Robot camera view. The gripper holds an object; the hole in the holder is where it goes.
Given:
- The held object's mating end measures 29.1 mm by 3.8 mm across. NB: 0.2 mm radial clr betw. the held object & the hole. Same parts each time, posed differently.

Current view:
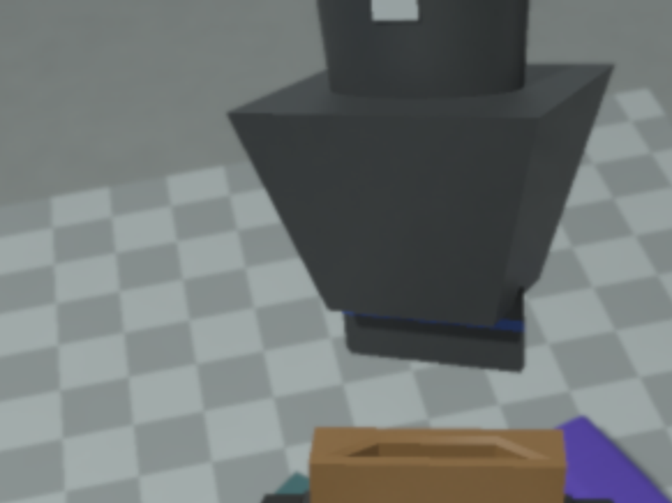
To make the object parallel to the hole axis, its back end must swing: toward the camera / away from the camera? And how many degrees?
7 deg toward

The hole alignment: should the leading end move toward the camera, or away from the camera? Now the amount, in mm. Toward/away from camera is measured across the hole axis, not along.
0.1 mm toward
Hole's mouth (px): (436, 446)
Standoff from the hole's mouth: 16.0 mm

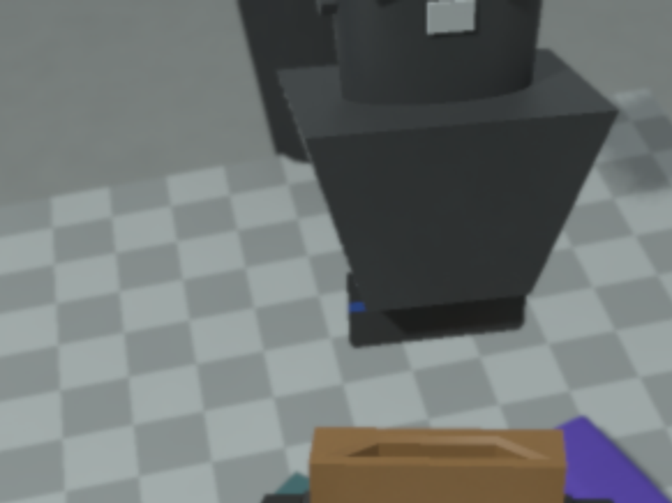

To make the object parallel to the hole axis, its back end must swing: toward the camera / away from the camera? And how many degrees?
1 deg toward

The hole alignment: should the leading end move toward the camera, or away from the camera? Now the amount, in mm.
15.0 mm toward
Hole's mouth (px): (436, 446)
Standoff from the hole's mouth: 11.9 mm
